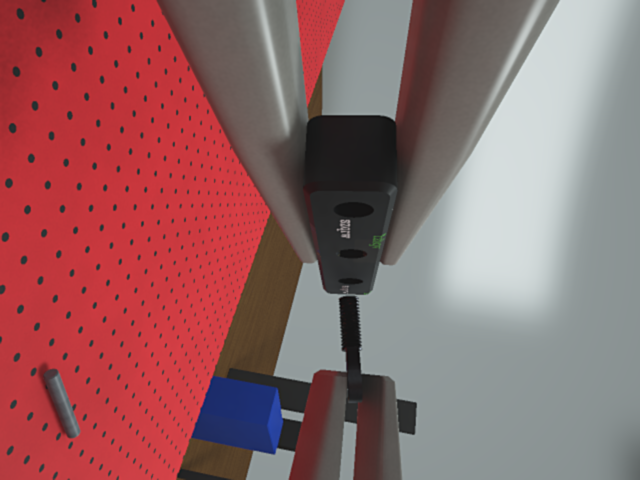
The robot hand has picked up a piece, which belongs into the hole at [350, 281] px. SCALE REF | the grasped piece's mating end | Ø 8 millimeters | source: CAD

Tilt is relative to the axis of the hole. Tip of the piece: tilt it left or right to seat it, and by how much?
Right by 4.6°
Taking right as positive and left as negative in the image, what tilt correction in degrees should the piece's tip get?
4.6°
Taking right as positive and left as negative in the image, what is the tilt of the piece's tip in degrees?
-4.6°
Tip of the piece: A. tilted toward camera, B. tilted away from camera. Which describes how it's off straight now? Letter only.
B
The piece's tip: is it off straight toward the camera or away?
Away, by 4.2°.
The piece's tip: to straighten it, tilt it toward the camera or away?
Toward, by 4.2°.
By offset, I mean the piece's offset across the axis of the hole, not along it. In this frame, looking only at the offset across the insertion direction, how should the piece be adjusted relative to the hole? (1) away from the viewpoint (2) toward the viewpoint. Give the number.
2
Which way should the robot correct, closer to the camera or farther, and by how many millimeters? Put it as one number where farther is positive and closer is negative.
-15 mm
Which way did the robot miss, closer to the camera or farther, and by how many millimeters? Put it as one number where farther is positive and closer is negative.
+15 mm
